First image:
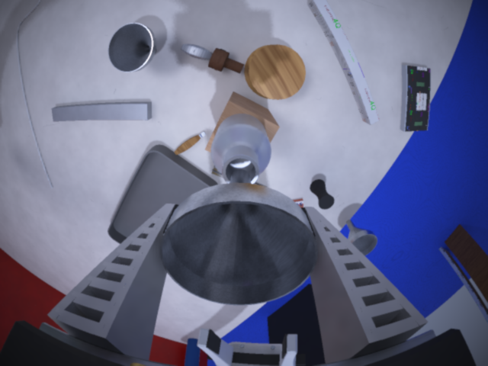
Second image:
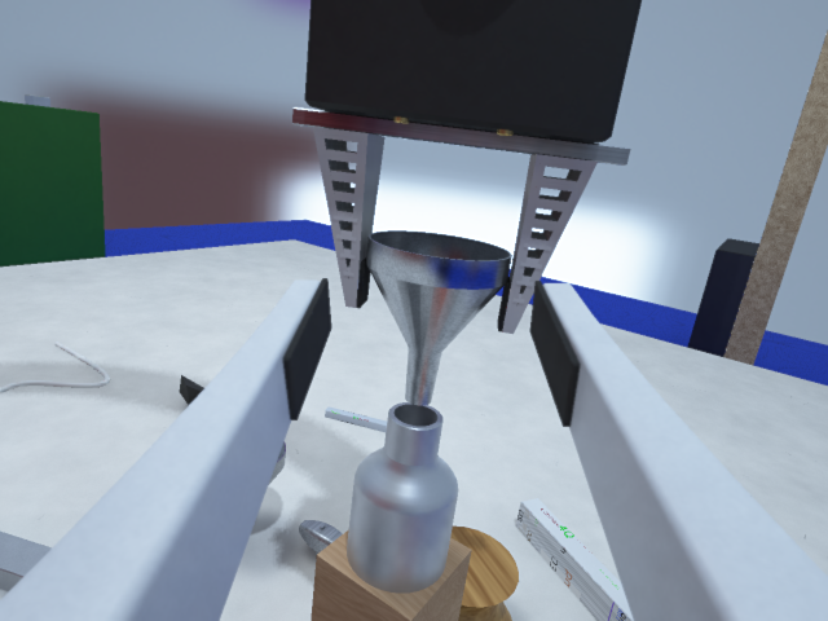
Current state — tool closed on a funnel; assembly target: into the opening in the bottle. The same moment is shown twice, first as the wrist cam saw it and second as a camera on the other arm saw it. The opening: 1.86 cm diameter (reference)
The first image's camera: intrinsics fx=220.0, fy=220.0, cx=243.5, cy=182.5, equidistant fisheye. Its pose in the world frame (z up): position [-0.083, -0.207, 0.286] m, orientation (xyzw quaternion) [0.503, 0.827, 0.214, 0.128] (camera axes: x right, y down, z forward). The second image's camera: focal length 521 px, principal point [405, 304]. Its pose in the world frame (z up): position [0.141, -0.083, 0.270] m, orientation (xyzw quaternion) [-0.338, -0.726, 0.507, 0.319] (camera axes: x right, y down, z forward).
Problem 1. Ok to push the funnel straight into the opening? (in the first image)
Yes. It's lined up and straight, so slide it straight in.
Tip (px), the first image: [240, 177]
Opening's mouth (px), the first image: [240, 172]
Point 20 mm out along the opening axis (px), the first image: [240, 188]
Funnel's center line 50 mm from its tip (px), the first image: [239, 236]
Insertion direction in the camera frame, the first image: [0.00, -0.48, 0.88]
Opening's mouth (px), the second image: [415, 414]
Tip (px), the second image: [418, 399]
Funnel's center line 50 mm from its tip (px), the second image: [434, 283]
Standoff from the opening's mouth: 7 mm
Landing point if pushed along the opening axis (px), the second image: [415, 414]
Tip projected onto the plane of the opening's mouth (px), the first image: [240, 172]
